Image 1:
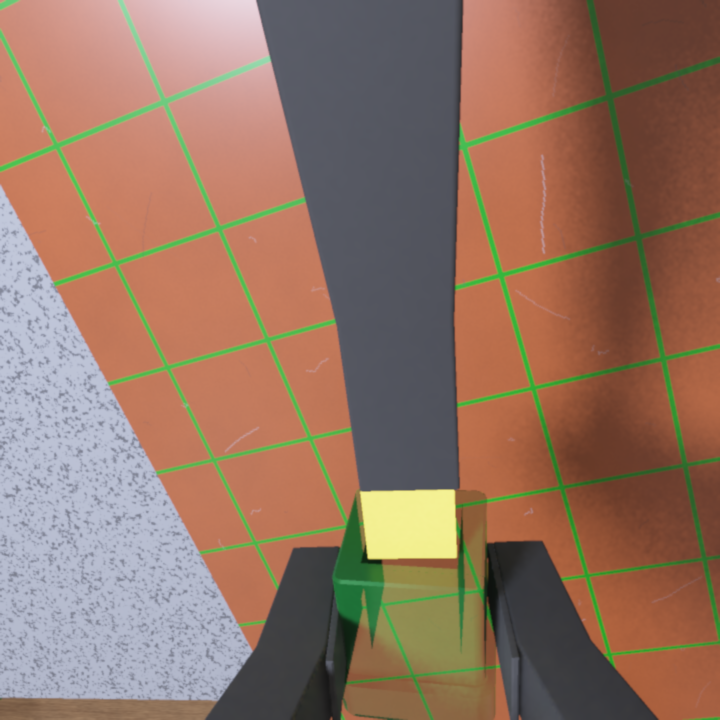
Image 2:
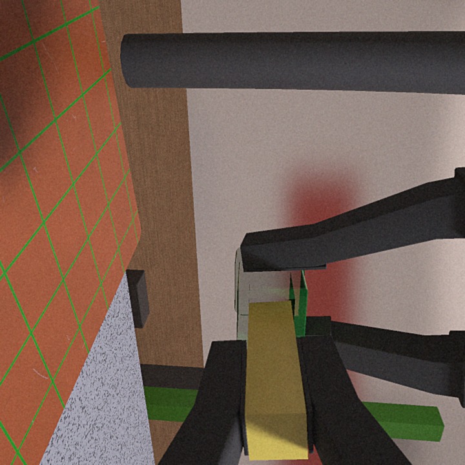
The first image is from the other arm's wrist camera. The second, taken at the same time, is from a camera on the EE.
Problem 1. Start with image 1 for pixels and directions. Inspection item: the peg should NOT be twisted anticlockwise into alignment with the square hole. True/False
True
